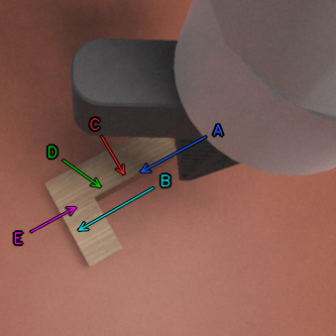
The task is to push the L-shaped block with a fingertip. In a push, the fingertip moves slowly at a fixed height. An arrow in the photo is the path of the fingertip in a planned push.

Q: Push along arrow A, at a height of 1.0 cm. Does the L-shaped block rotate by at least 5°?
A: No.
